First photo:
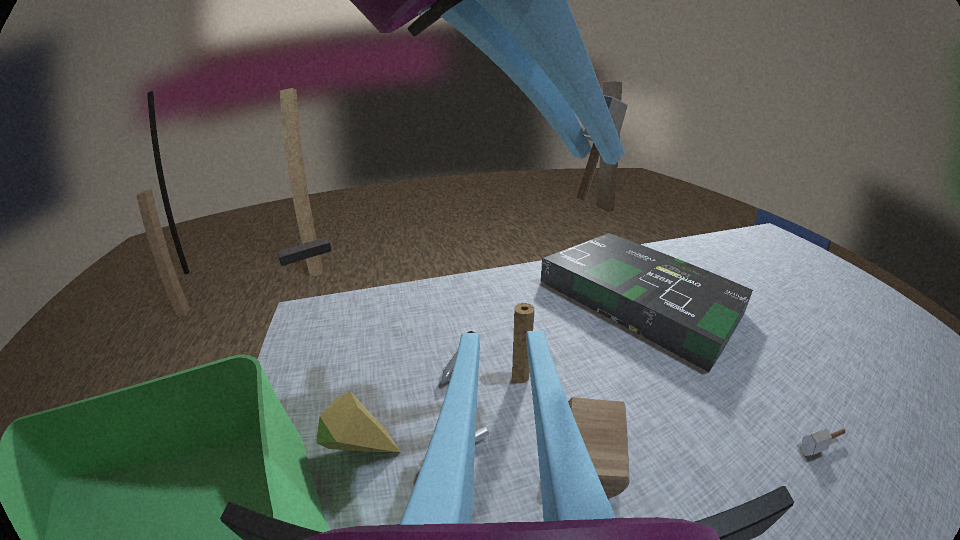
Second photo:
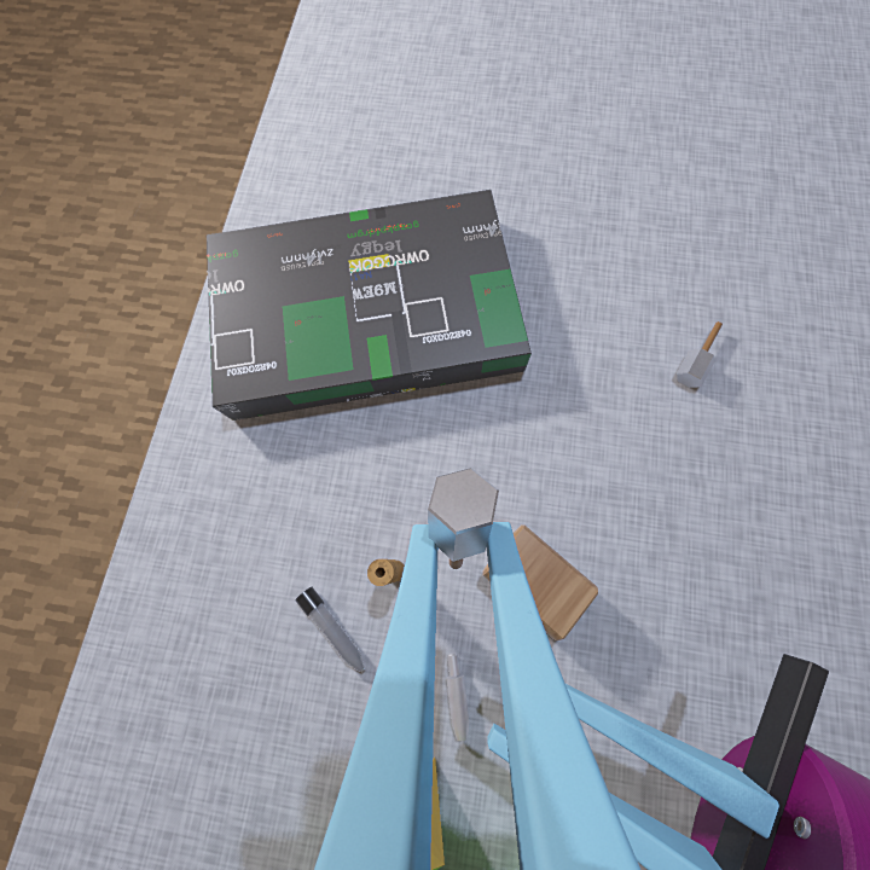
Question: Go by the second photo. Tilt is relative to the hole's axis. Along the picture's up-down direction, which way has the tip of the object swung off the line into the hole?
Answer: Downward
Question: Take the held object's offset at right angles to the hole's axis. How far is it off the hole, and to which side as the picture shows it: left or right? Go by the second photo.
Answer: 33.0 mm to the right
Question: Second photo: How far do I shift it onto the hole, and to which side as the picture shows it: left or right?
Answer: 33.0 mm to the left
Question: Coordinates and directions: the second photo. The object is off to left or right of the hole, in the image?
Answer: Right
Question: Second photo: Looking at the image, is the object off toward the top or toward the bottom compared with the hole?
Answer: It's off toward the top of the image.
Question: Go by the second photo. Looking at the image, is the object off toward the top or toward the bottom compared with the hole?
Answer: It's off toward the top of the image.
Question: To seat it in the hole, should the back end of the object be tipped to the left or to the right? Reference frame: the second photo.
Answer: left
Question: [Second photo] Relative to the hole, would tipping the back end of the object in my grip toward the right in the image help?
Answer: No
